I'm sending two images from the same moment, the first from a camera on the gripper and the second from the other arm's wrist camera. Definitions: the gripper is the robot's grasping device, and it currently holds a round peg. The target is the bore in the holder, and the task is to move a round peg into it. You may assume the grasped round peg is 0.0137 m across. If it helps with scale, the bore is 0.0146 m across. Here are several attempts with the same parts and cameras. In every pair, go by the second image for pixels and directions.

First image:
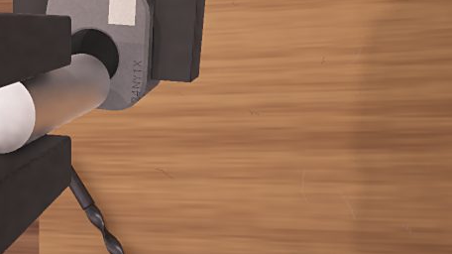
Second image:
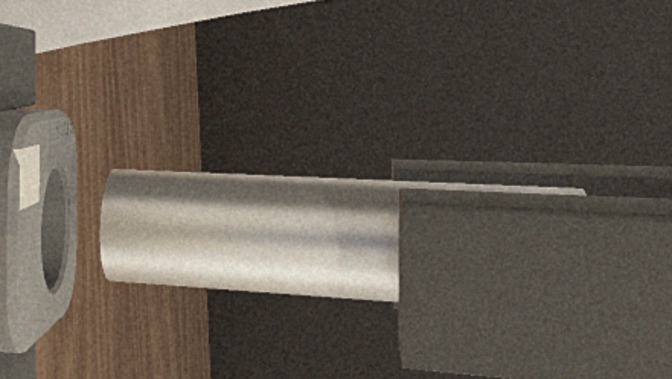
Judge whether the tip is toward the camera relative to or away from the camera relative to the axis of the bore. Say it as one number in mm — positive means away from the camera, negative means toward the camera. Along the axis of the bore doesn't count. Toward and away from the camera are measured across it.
5.1
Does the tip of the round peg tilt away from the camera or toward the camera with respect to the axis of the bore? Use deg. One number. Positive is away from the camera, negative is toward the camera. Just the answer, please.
2.3
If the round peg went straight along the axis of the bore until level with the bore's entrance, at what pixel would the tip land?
(65, 222)

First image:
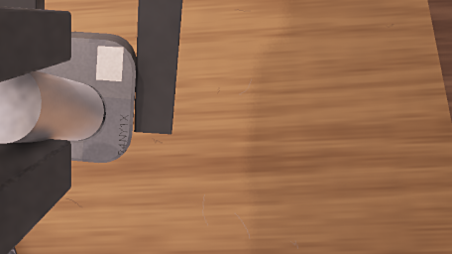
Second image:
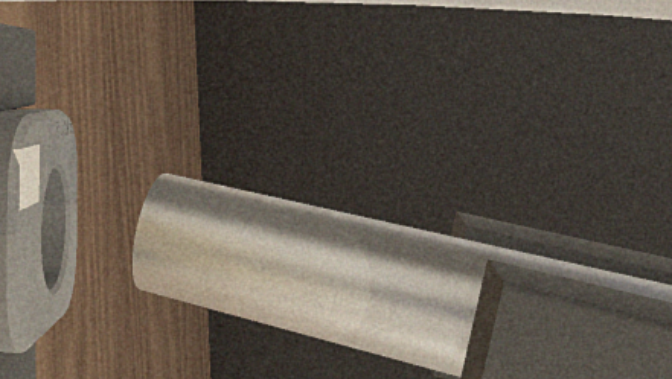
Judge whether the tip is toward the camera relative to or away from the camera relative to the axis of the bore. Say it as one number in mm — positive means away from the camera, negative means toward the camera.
-2.6
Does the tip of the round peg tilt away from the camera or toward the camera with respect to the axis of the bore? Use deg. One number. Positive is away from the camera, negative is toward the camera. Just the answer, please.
8.9
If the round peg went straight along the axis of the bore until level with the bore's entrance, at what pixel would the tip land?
(51, 226)
